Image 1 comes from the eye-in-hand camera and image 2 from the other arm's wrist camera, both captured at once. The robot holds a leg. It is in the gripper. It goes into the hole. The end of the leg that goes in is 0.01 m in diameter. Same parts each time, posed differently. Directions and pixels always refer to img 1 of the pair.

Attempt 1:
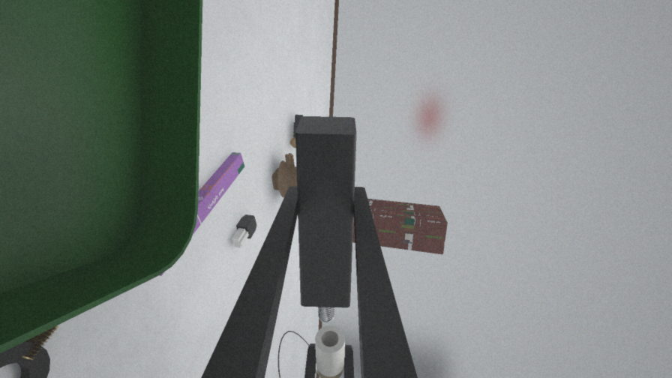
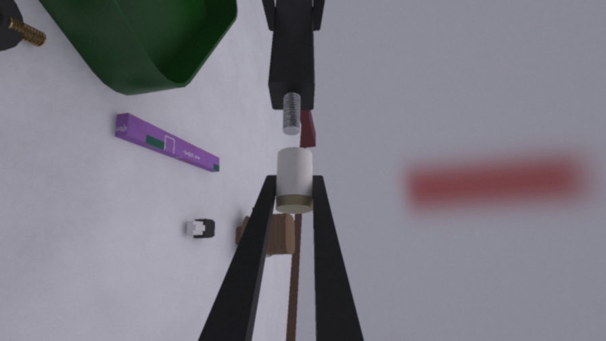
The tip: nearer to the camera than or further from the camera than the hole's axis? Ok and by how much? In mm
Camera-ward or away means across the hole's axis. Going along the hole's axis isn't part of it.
3.7 mm further
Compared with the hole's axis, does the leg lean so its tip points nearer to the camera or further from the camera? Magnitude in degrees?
0°
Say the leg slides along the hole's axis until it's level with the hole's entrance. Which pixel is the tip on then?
x=326, y=333
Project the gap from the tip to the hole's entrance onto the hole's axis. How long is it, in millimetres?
16.3 mm

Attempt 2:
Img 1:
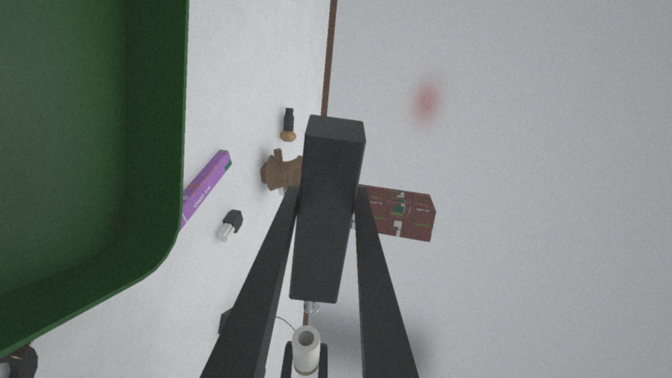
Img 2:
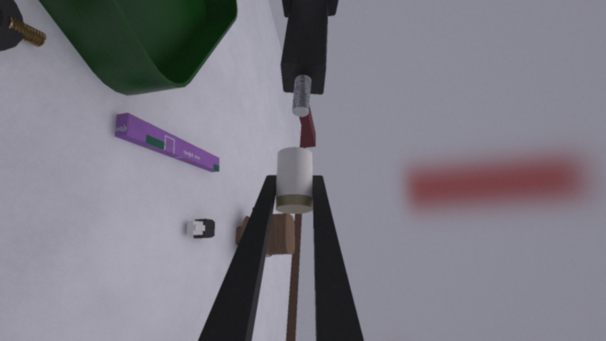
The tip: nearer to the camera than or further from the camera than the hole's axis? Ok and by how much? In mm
2.4 mm further
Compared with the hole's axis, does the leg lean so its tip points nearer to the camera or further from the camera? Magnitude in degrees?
1° further
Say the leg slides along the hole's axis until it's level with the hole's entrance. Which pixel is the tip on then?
x=310, y=334
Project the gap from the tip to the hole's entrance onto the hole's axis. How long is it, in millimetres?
28.2 mm

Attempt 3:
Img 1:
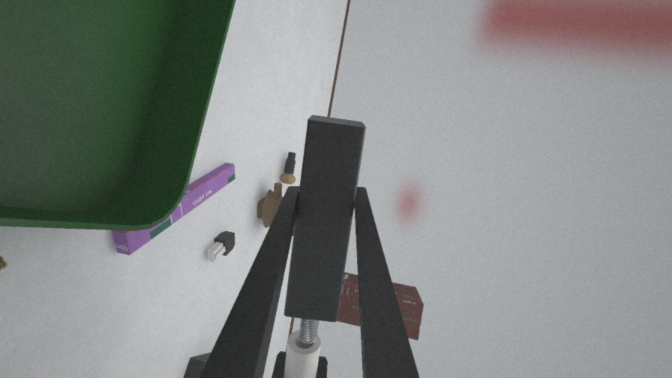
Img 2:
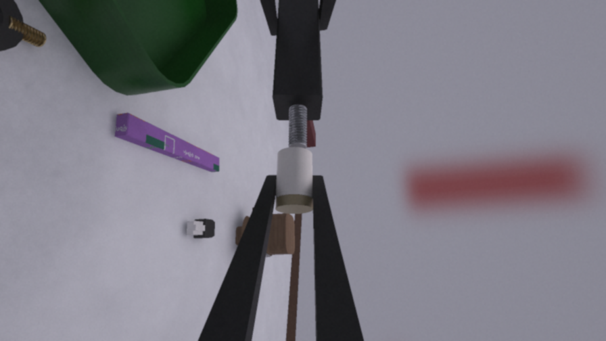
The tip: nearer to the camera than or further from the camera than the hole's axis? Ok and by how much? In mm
1.0 mm nearer
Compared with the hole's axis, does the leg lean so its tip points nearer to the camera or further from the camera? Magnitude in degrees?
3° further
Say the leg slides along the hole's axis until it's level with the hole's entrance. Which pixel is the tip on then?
x=306, y=342
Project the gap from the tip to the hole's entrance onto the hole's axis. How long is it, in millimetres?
4.0 mm

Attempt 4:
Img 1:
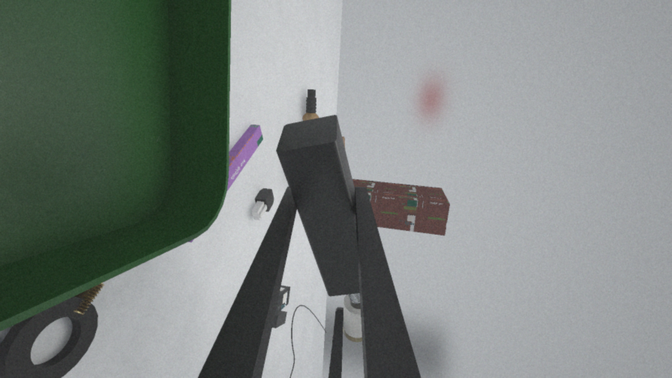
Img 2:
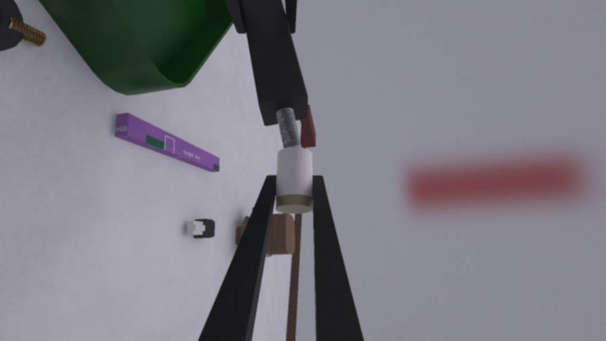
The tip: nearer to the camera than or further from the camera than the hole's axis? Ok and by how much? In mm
1.1 mm further
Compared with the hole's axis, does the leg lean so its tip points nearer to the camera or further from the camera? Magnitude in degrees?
7° further
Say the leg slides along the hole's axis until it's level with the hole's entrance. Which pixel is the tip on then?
x=356, y=300
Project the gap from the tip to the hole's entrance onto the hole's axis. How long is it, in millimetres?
3.3 mm

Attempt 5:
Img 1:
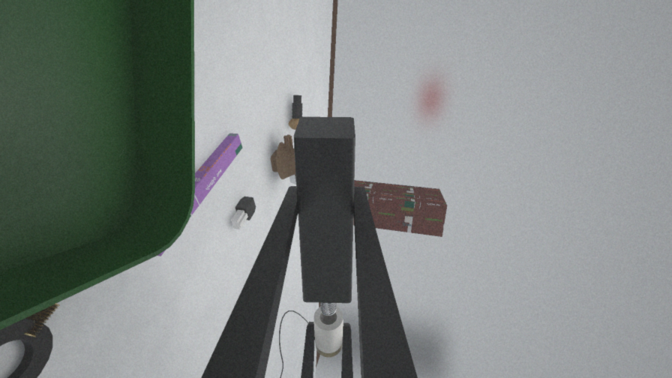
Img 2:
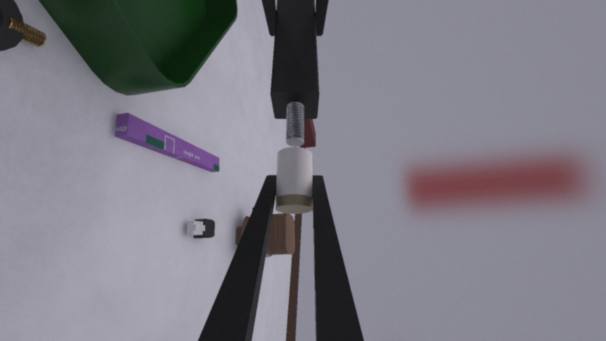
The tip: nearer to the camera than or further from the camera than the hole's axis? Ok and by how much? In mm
0.3 mm further
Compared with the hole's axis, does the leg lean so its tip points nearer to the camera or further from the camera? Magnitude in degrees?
0°
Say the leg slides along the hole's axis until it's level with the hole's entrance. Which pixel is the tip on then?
x=328, y=316
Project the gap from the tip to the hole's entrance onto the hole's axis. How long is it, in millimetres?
7.3 mm

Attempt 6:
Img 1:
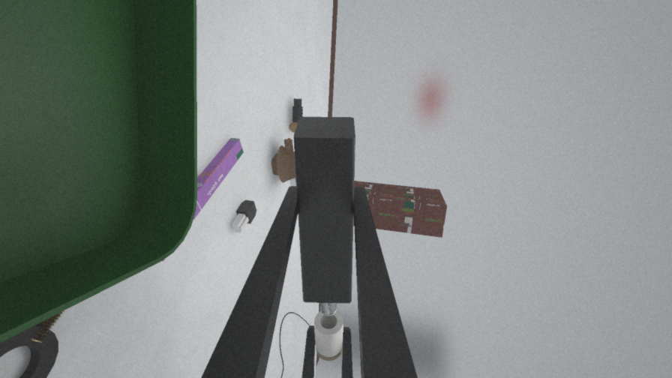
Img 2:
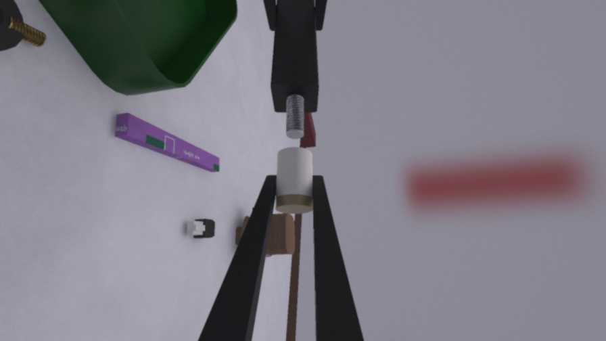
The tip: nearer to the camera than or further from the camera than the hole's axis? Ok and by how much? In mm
0.0 mm
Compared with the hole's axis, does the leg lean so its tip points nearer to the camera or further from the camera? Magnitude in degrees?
0°
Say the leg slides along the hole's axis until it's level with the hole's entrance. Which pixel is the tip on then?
x=328, y=321
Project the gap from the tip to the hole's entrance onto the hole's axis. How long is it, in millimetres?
11.9 mm
